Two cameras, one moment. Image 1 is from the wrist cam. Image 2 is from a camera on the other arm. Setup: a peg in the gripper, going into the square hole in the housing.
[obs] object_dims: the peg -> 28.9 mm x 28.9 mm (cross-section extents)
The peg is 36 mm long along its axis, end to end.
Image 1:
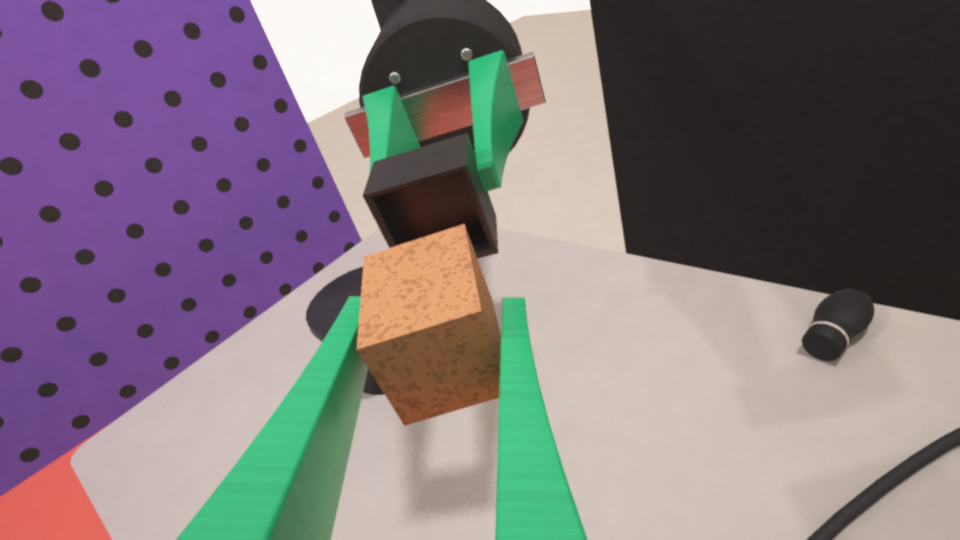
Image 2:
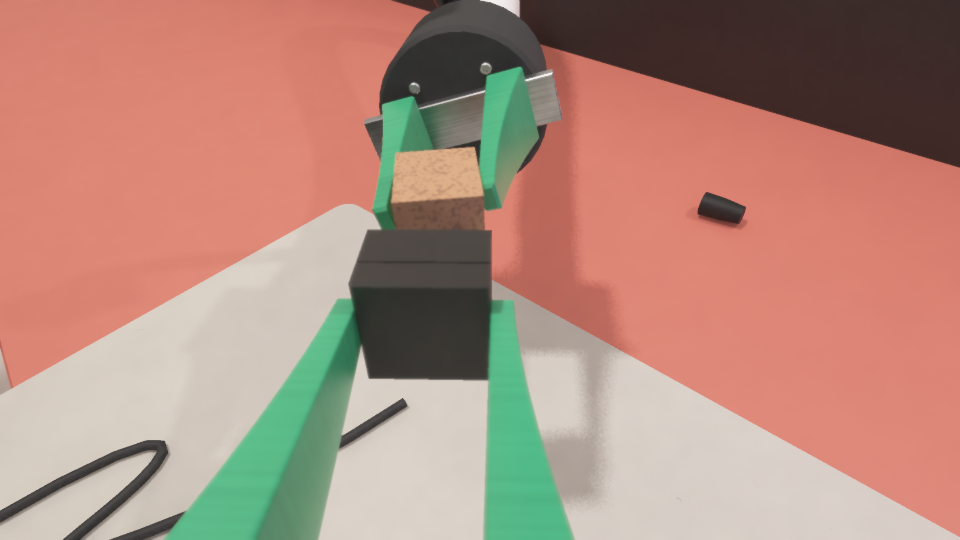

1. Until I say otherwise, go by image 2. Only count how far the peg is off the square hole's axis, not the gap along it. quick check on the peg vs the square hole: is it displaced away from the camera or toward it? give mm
away from the camera, 2.7 mm
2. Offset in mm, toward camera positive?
-2.7 mm
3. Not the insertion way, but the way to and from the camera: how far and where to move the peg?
2.7 mm closer to the camera
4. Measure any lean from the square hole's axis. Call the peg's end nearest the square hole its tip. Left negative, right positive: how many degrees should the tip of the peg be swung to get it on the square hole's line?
-6.7°
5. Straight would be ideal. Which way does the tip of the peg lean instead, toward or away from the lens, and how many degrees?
Toward the lens, 2.0°
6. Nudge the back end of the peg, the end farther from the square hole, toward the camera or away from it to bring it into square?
Toward the camera
